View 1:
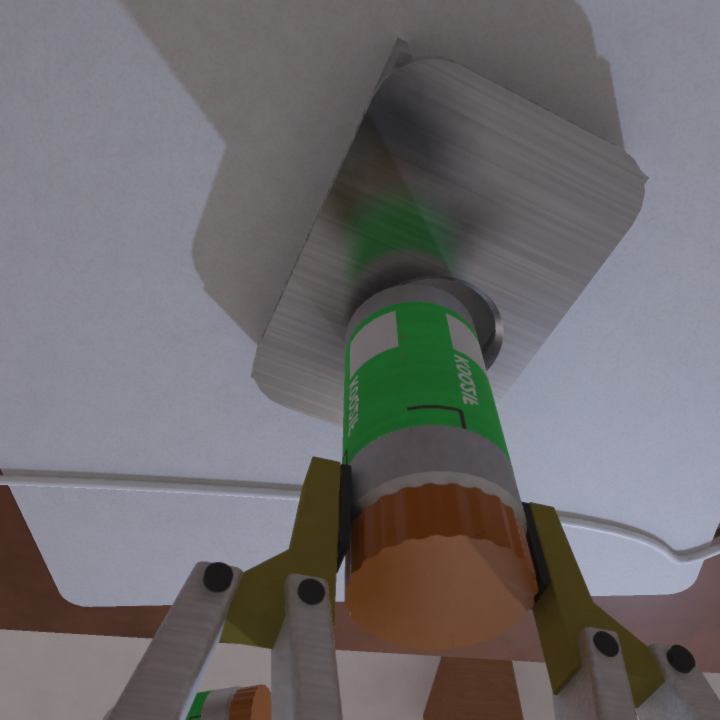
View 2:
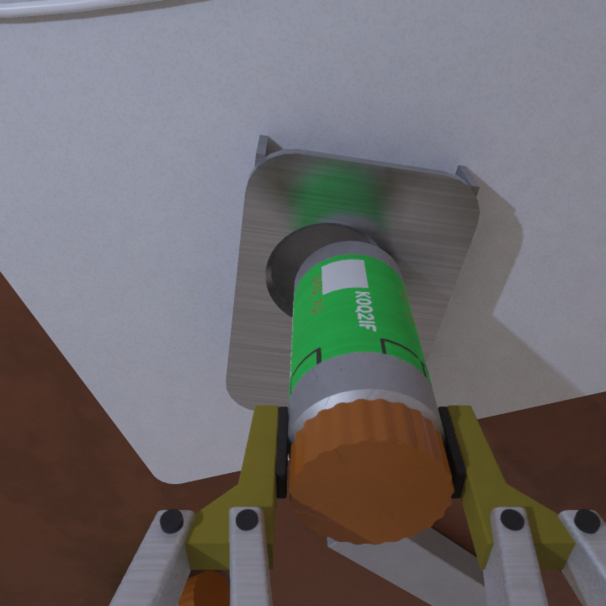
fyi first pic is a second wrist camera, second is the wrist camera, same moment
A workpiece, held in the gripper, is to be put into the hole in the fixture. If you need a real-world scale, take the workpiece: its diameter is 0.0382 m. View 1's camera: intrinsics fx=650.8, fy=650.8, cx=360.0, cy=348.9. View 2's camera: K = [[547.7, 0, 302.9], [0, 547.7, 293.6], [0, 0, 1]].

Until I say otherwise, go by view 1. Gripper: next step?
Move the workpiece 0.63 cm to the right and 0.44 cm away from the viewer. Then push it straight in.
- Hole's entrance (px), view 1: x=431, y=339
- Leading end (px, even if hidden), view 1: x=409, y=337
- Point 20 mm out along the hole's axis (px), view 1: x=437, y=378
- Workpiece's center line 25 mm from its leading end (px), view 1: x=415, y=389
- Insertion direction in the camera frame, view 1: [0.00, -0.56, 0.83]
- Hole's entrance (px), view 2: x=326, y=277
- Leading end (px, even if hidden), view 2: x=348, y=286
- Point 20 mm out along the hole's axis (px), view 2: x=328, y=310
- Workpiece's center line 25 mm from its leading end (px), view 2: x=352, y=328
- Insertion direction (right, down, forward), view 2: [0.00, -0.56, 0.83]
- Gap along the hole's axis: 0.38 cm
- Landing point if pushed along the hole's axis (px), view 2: x=347, y=280
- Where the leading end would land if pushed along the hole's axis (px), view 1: x=408, y=330
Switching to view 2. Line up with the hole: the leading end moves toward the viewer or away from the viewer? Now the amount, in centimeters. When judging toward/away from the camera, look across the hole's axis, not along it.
0.21 cm toward
